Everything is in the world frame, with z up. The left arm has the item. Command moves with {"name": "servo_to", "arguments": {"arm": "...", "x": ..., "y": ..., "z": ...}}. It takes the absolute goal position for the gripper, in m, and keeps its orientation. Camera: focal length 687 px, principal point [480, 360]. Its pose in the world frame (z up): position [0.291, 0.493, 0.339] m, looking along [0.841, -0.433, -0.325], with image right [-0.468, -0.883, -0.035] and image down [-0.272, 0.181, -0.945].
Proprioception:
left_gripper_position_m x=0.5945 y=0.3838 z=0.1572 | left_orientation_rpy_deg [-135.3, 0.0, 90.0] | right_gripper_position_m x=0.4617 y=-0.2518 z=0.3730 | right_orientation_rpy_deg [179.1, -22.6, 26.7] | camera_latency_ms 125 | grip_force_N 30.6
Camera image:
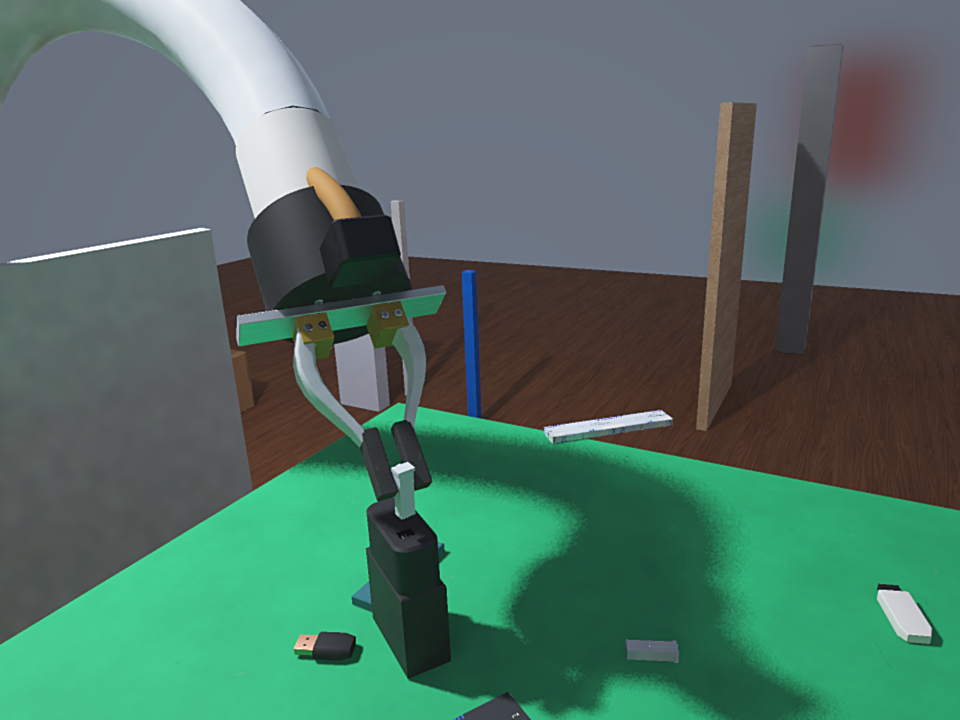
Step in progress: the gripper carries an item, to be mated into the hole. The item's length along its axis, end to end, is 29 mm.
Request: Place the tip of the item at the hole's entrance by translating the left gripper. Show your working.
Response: Now at x=0.5945 y=0.3838 z=0.1572
Move by x=0.0027 y=-0.0002 z=-0.0136
x: 0.5945 + 0.0027 = 0.5972
y: 0.3838 - 0.0002 = 0.3836
z: 0.1572 - 0.0136 = 0.1436
So: {"name": "servo_to", "arguments": {"arm": "left", "x": 0.5972, "y": 0.3836, "z": 0.1436}}

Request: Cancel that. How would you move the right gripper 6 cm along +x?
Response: {"name": "servo_to", "arguments": {"arm": "right", "x": 0.5217, "y": -0.2518, "z": 0.3730}}
